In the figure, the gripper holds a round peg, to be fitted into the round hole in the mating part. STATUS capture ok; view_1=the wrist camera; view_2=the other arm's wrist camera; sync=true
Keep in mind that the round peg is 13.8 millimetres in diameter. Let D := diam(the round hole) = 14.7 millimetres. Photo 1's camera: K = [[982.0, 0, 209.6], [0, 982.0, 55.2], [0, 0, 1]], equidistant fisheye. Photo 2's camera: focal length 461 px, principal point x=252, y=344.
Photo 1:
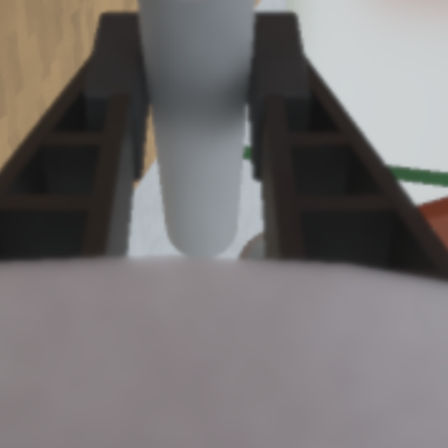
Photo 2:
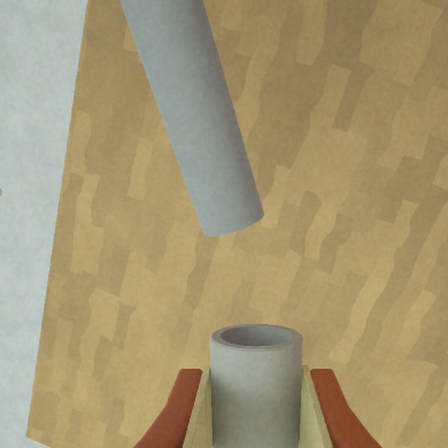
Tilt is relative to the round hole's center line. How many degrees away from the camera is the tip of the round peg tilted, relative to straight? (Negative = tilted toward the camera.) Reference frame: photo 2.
12°
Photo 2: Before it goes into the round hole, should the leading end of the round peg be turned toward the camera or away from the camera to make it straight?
toward
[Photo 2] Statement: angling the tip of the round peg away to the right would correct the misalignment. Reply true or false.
false
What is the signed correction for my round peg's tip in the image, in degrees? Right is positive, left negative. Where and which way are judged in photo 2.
-17°
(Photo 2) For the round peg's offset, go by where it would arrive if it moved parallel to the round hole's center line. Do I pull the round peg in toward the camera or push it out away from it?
Pull it in toward the camera, 12.3 mm.
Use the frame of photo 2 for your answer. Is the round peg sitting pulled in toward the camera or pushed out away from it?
Pushed out away from the camera, 12.3 mm.
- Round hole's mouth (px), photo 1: x=281, y=261
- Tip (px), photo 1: x=201, y=225
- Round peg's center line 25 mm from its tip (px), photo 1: x=200, y=177
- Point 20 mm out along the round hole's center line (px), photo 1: x=266, y=205
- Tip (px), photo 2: x=233, y=223
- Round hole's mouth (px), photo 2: x=256, y=335
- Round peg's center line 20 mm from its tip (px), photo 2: x=202, y=125
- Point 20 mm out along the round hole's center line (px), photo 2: x=256, y=235
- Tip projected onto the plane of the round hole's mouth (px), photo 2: x=234, y=320
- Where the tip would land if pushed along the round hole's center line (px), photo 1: x=222, y=284
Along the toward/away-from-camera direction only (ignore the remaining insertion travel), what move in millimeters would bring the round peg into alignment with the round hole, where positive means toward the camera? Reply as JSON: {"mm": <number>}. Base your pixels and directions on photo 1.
{"mm": -1.3}
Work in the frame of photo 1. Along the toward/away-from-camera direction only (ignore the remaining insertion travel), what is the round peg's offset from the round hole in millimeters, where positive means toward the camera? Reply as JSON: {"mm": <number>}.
{"mm": 1.3}
